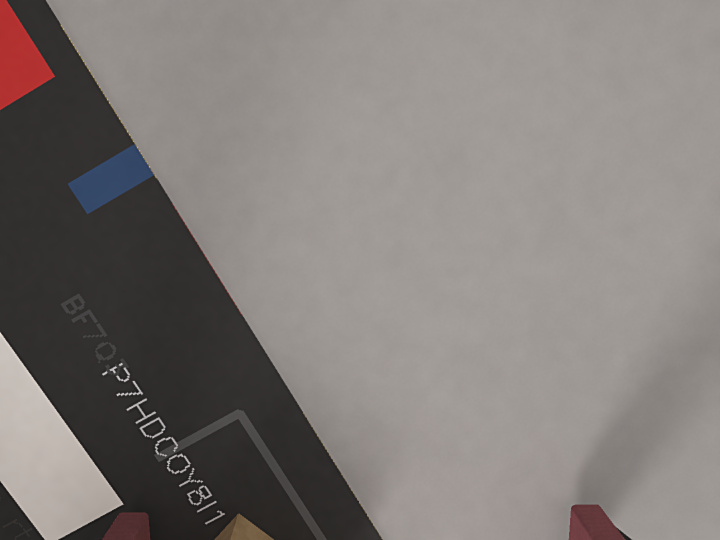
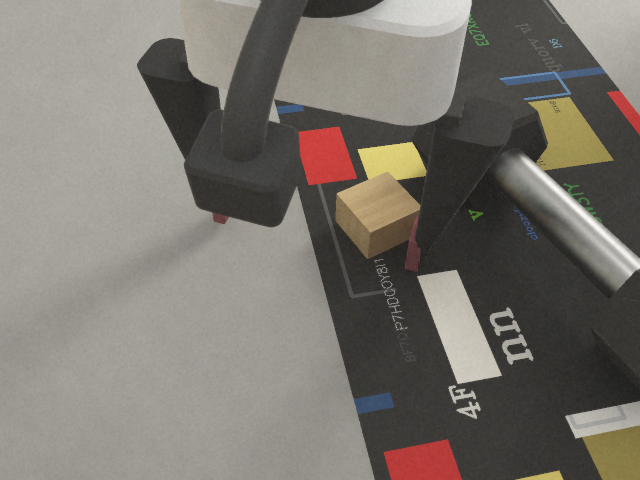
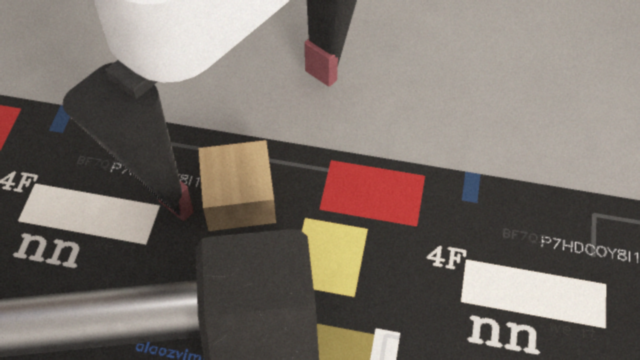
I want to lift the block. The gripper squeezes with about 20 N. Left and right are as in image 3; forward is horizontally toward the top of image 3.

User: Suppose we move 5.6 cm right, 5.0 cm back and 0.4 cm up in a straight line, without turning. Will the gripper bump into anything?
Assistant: Yes
